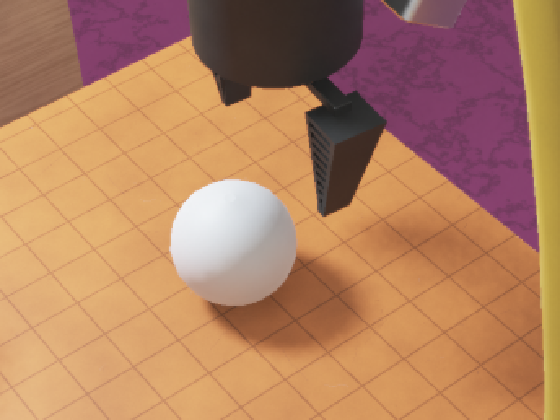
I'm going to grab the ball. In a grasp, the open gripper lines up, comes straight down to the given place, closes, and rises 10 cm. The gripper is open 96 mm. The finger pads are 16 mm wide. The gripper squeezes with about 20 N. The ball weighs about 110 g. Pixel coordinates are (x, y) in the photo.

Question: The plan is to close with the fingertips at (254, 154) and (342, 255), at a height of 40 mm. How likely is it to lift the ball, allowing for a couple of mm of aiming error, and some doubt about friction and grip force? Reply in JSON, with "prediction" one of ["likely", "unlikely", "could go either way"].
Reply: {"prediction": "unlikely"}
